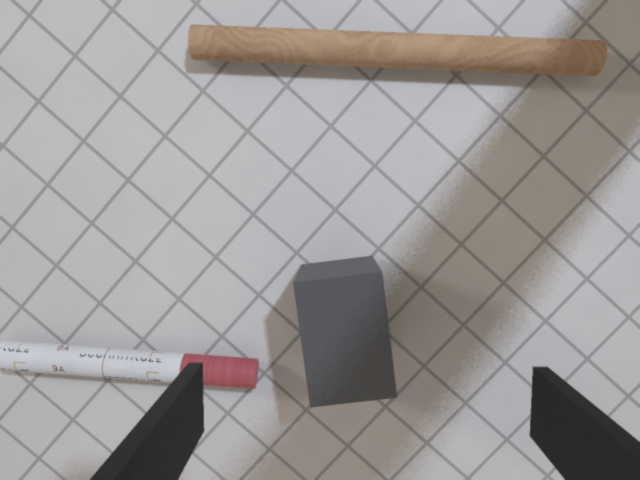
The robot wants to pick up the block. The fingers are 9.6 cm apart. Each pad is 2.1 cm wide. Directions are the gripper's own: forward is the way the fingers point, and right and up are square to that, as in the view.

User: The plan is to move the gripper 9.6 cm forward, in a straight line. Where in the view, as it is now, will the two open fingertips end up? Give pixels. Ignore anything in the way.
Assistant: (254, 316) and (451, 317)

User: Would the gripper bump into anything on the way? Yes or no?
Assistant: No
